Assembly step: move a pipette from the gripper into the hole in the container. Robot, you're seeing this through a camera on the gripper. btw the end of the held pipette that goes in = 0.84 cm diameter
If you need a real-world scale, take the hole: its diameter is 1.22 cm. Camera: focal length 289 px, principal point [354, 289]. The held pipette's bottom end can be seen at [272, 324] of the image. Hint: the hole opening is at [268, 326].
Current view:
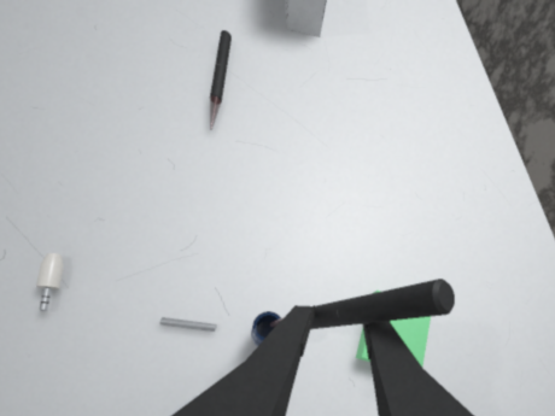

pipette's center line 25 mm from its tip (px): [297, 320]
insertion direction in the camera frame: [-0.30, 0.22, 0.93]
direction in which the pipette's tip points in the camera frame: [-0.65, 0.16, 0.74]
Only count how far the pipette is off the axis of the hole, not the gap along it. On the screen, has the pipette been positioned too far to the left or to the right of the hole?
It has been positioned too far to the right.
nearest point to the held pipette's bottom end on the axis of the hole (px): [268, 324]
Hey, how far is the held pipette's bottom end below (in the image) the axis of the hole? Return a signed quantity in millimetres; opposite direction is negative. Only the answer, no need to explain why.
0
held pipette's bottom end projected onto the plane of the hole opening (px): [271, 326]
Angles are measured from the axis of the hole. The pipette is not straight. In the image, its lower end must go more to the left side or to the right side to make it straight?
right
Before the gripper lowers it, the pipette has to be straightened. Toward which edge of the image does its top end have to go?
Left
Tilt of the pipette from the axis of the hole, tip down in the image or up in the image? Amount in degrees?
1° up
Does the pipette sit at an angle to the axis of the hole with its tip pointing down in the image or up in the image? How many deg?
1° up
